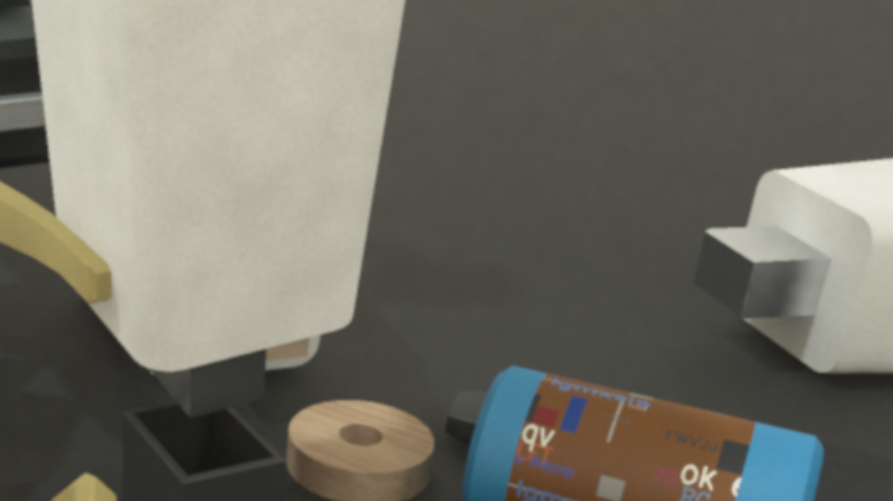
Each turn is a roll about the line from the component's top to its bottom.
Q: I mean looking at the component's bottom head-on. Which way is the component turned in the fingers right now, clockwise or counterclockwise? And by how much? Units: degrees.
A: 0.2° clockwise
